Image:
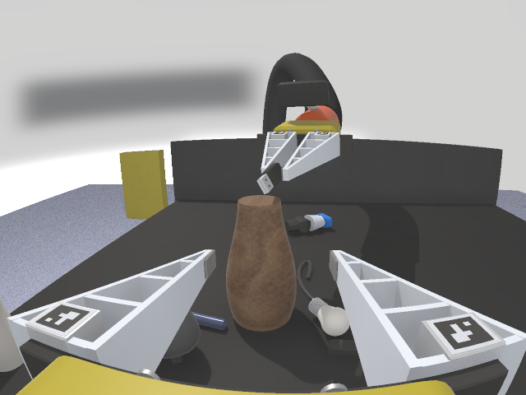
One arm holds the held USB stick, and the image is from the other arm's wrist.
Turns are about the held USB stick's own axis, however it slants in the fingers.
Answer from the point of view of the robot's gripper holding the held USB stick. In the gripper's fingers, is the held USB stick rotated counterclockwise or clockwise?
clockwise
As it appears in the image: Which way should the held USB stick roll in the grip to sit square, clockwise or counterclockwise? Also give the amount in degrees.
26° clockwise
